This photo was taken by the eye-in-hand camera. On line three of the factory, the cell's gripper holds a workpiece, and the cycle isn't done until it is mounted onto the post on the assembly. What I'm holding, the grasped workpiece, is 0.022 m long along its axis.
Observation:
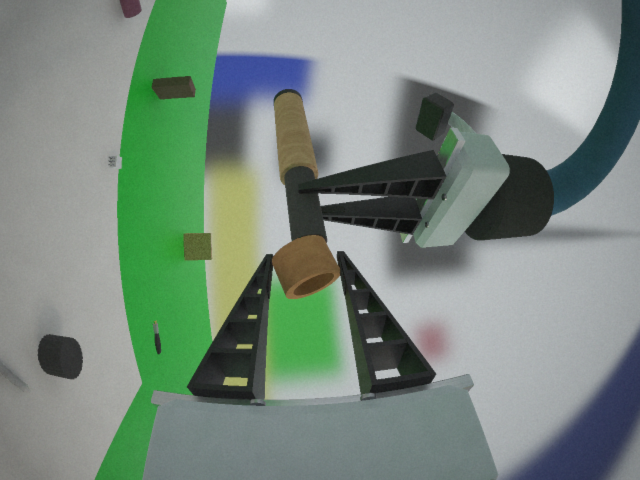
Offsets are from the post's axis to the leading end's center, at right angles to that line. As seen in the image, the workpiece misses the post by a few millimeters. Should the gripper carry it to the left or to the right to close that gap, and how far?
To the right, 7.4 mm

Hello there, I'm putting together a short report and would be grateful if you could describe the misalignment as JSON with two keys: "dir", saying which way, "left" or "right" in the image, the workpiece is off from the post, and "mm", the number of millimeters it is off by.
{"dir": "left", "mm": 7.4}

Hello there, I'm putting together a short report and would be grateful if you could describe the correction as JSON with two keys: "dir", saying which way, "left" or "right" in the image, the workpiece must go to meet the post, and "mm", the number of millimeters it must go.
{"dir": "right", "mm": 7.4}

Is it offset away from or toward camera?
Toward

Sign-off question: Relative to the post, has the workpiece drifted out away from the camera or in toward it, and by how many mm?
In toward the camera, 4.6 mm

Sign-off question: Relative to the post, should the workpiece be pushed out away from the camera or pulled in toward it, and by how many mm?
Out away from the camera, 4.6 mm

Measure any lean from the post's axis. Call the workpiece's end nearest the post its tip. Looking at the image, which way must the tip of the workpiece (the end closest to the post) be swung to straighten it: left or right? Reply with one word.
right
